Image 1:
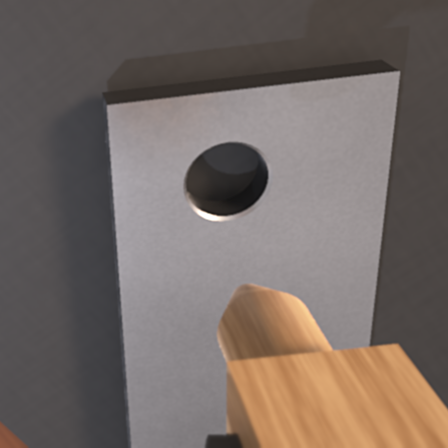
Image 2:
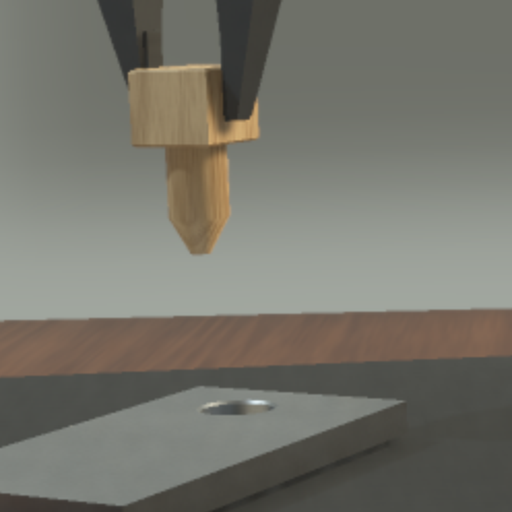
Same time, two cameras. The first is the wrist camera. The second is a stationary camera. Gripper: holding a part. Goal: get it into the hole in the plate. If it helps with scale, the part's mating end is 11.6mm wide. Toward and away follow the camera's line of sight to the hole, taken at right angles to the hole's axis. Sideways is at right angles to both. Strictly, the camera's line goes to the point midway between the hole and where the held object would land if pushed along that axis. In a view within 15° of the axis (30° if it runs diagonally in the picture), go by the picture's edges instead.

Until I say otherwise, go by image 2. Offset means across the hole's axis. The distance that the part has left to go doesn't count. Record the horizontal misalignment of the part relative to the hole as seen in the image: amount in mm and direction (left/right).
5.5 mm left

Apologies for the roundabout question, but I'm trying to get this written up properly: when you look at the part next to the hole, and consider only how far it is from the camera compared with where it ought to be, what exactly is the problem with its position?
It's too far from the camera

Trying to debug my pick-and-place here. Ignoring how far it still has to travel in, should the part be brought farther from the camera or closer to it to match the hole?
Closer

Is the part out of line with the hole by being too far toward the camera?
No
